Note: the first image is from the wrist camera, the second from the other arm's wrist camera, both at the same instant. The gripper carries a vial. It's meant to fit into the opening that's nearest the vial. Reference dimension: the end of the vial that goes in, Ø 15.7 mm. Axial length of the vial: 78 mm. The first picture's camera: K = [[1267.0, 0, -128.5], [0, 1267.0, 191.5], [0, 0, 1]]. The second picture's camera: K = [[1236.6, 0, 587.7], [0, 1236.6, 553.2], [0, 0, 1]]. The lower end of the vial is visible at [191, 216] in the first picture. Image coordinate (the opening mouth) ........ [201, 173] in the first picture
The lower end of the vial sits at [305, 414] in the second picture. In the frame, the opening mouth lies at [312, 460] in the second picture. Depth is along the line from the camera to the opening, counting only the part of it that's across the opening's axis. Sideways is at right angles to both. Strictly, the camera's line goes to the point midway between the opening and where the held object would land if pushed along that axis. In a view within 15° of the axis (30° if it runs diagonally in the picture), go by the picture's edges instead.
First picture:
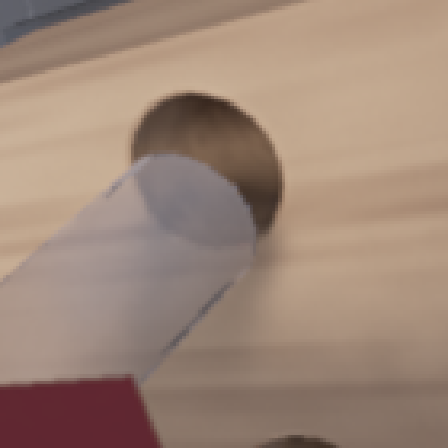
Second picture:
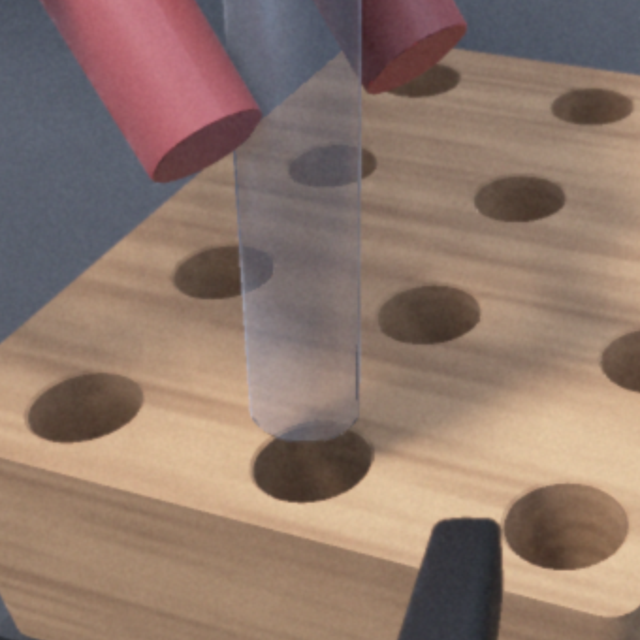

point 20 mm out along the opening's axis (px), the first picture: [102, 247]
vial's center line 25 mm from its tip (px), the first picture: [49, 353]
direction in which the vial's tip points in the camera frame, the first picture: [0.66, -0.49, 0.57]
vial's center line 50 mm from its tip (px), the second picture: [295, 71]
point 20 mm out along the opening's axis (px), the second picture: [286, 350]
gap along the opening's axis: 6 mm
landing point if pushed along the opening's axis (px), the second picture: [313, 448]
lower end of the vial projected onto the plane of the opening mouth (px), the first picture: [219, 193]

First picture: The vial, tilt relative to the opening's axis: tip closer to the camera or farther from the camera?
closer

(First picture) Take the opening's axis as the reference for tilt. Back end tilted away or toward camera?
away

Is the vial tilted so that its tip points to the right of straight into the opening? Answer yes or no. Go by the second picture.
no

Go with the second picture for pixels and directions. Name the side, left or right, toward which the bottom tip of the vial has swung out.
left
